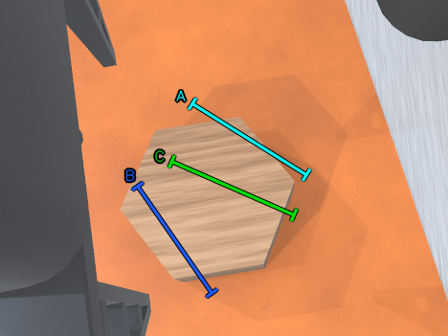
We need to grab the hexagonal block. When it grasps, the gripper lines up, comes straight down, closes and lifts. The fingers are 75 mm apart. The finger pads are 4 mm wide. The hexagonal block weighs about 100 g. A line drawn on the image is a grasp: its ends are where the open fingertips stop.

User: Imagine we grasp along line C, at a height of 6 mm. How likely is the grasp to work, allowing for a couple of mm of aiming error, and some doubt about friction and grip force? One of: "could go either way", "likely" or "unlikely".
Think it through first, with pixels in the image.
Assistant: Open fingertips: (171, 161) and (293, 215)
Way in: a finger hits the hexagonal block at (160, 152).
Answer: unlikely
